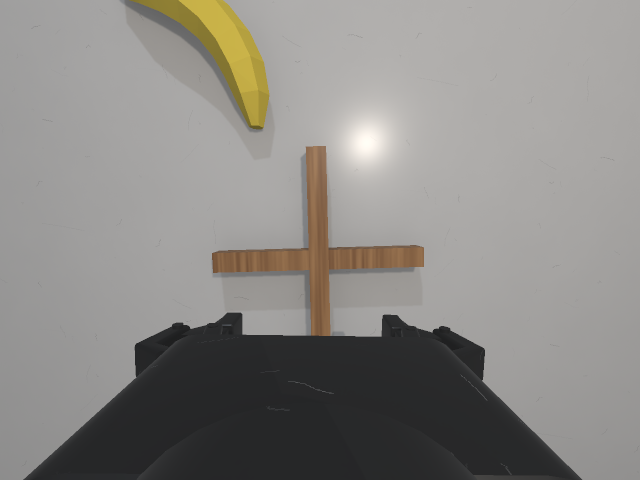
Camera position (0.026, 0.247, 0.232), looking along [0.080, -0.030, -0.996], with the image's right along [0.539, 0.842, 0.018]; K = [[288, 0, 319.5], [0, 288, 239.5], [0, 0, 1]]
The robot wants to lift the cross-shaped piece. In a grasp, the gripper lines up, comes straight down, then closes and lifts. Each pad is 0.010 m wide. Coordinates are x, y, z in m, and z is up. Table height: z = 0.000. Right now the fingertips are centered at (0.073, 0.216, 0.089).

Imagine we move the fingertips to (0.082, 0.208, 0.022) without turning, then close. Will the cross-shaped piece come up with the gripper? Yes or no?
No

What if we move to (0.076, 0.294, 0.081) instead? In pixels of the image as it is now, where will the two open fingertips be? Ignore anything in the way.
(372, 246) and (505, 249)

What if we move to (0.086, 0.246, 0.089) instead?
(305, 315) and (444, 317)

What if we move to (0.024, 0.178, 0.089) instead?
(124, 285) and (267, 287)

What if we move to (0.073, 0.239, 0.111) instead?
(273, 316) and (437, 318)

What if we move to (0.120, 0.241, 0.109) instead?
(335, 397) and (491, 399)

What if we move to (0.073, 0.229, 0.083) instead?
(266, 307) and (399, 309)

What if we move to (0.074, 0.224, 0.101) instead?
(251, 328) and (403, 330)

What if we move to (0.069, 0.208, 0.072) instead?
(234, 315) and (359, 317)
